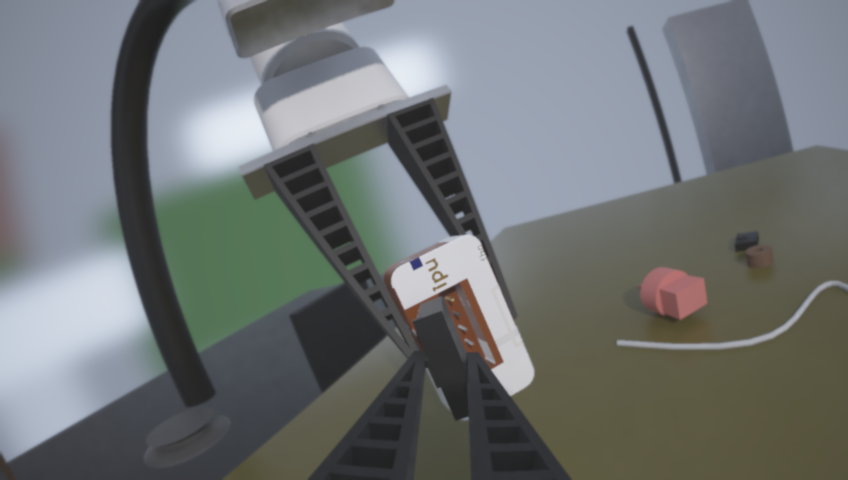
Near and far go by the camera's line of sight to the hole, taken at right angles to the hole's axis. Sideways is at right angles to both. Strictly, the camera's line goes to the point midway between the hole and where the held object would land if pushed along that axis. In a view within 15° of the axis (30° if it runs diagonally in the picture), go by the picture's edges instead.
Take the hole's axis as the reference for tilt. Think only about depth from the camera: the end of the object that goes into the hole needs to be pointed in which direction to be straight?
Toward the camera

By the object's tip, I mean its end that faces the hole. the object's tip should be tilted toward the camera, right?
yes

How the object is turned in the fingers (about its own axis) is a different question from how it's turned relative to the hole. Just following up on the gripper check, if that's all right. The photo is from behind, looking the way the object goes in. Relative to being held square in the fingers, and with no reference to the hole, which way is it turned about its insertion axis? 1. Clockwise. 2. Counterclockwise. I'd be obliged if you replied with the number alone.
2

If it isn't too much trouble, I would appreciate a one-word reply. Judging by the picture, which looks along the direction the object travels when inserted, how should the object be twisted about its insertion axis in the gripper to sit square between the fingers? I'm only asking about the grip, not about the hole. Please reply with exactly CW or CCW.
CW

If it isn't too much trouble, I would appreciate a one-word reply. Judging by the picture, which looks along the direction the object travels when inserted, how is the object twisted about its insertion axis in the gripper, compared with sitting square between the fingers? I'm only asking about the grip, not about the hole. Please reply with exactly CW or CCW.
CCW

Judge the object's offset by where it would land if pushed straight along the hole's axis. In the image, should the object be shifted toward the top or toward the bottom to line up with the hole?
Toward the top

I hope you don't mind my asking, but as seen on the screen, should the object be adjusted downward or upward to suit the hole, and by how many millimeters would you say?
Upward, 7.0 mm

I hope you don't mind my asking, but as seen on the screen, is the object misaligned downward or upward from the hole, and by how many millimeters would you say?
Downward, 7.0 mm

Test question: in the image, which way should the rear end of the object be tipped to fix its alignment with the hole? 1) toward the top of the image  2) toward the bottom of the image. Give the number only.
1

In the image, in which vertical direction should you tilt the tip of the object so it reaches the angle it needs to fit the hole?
Down

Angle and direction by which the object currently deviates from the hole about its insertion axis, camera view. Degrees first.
2° clockwise

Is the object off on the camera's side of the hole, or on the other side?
the camera's side

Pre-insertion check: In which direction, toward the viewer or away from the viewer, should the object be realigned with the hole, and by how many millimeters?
Away from the viewer, 4.7 mm

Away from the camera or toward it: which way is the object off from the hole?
toward
